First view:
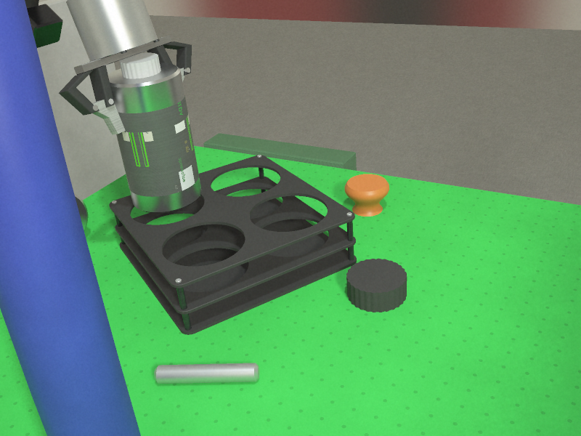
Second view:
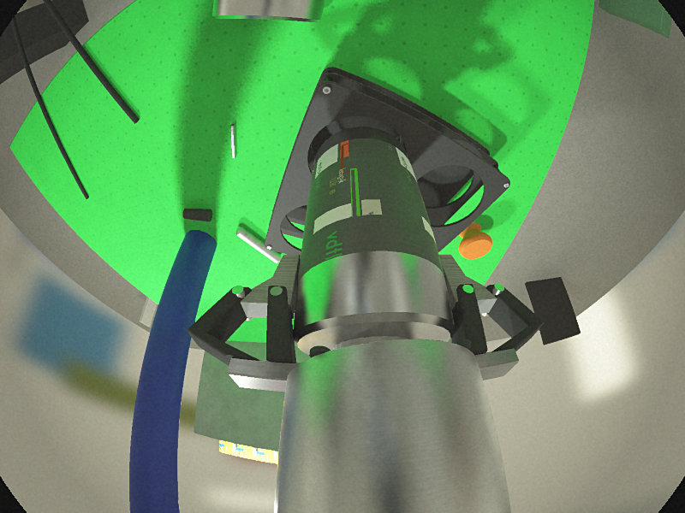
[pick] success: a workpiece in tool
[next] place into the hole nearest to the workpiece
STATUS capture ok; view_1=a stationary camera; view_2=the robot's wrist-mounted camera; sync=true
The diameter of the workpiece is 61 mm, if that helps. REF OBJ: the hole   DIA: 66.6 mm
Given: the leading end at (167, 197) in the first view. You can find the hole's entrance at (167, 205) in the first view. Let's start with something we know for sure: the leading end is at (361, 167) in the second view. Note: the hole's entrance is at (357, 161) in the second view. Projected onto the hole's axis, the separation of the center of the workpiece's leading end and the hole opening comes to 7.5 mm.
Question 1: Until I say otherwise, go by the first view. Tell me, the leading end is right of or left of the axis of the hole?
right
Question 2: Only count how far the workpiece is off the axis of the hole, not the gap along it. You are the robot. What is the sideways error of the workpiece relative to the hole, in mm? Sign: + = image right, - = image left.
+2 mm
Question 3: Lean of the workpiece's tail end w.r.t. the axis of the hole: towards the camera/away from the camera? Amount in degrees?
0°
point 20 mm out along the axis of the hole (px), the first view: (163, 185)
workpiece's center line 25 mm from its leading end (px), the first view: (162, 171)
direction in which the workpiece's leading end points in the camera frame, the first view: [0.09, 0.87, 0.49]
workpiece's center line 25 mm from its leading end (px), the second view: (363, 191)
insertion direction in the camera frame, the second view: [0.00, -0.81, 0.58]
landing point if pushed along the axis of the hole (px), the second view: (360, 161)
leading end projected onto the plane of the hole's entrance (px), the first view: (169, 204)
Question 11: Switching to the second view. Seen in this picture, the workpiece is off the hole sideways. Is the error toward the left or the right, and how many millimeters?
Toward the right, 2 mm
